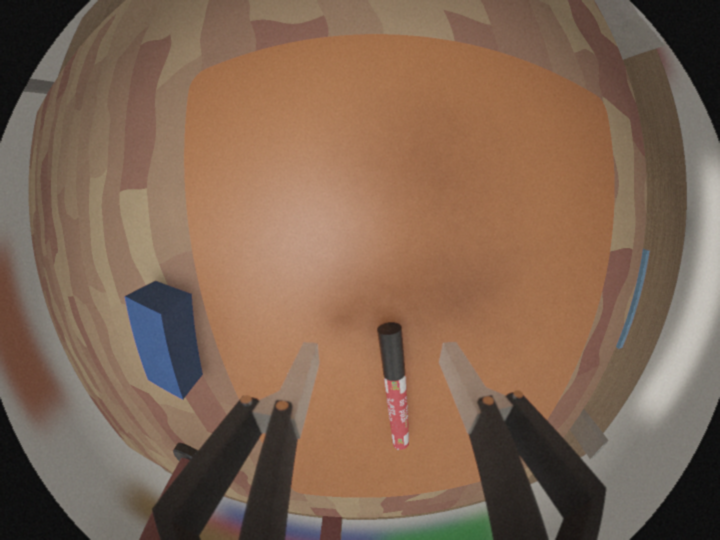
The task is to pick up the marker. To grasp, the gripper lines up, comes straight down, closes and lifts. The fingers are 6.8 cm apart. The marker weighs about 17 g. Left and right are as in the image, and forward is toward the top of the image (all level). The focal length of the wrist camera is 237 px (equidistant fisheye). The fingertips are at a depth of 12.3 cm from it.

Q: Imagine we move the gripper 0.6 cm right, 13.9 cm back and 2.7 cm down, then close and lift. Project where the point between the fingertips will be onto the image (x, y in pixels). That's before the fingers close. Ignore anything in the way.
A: (378, 445)

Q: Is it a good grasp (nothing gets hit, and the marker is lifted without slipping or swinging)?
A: Yes

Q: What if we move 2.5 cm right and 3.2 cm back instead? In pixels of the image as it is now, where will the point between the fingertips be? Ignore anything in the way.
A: (418, 392)

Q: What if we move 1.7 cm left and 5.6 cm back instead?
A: (351, 418)

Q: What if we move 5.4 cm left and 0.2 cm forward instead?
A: (283, 349)
